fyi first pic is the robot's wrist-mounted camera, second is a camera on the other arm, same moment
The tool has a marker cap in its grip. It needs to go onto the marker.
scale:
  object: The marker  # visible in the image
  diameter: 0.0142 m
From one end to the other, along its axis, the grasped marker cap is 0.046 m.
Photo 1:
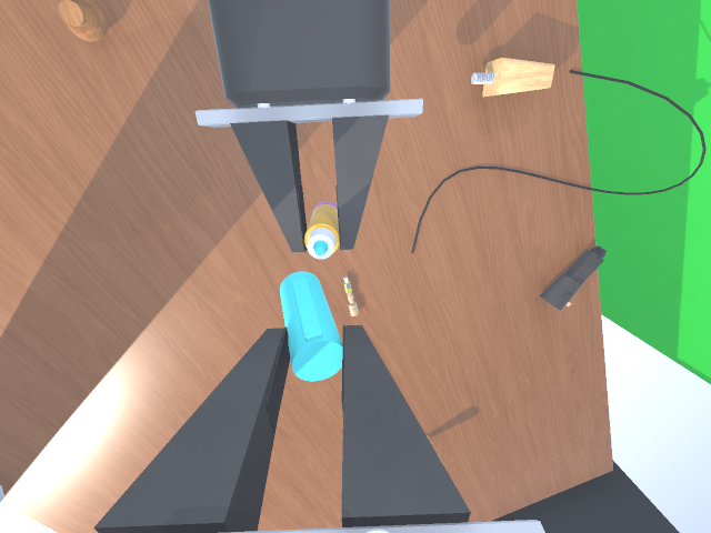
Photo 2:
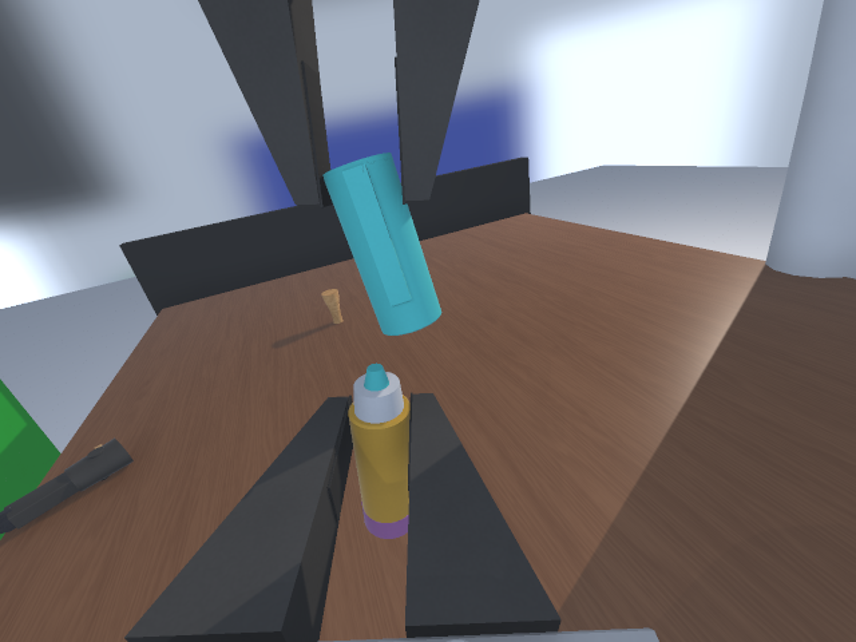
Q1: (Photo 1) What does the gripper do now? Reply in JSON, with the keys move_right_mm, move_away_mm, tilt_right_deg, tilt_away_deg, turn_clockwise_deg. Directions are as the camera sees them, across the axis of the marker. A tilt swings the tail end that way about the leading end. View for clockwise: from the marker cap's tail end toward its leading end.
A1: {"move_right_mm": 4.6, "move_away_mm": -18.1, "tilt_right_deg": -16, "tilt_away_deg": 0, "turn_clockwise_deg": 0}
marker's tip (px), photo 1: [319, 251]
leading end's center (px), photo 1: [300, 288]
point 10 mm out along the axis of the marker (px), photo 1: [317, 260]
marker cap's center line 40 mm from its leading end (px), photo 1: [316, 349]
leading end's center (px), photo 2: [412, 321]
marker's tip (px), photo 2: [374, 367]
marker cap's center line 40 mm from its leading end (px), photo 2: [365, 188]
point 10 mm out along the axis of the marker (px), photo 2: [371, 334]
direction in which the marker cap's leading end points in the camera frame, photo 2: [0.30, 0.90, 0.32]
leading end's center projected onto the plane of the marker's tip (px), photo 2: [413, 339]
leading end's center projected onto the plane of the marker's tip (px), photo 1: [302, 282]
